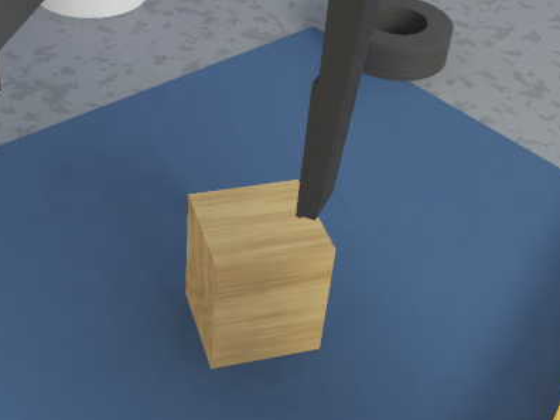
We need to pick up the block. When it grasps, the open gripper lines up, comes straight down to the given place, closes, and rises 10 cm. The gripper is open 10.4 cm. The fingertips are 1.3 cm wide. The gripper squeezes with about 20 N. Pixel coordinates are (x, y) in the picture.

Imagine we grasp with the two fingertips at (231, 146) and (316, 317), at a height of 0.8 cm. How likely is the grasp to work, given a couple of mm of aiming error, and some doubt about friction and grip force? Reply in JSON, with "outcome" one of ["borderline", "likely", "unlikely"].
{"outcome": "unlikely"}
